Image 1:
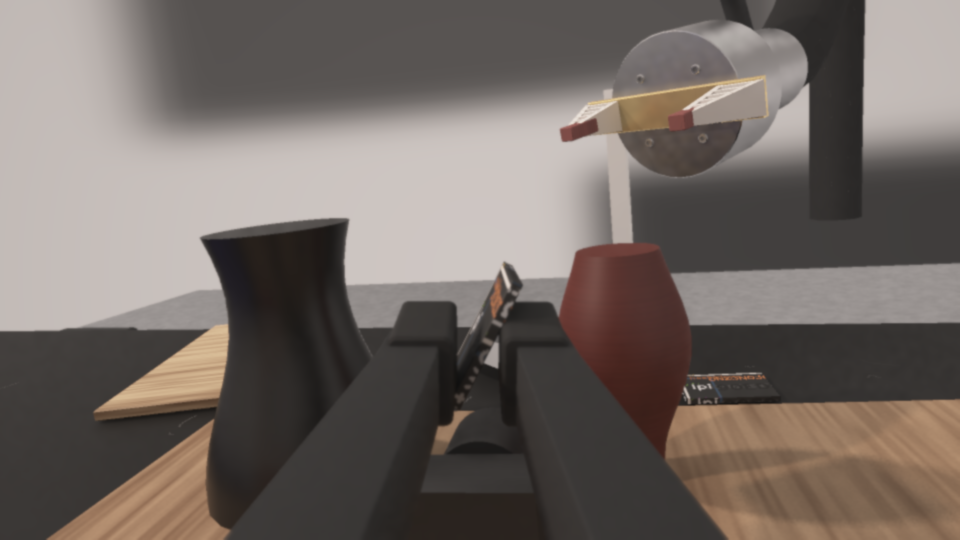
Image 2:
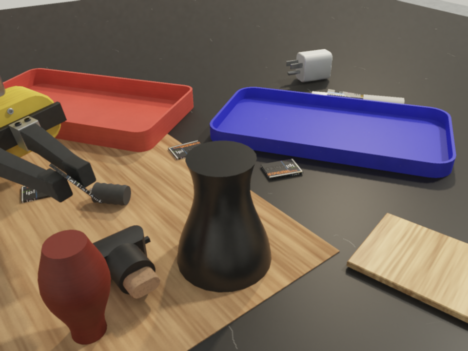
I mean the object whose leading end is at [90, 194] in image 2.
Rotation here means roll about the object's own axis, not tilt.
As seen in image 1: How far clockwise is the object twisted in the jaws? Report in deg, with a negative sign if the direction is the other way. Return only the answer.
+26
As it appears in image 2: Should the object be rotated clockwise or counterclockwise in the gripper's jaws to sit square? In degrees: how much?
26 degrees clockwise
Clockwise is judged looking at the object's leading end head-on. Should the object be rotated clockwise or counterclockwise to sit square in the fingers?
clockwise
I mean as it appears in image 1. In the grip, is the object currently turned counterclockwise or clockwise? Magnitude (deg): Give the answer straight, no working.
26 degrees clockwise
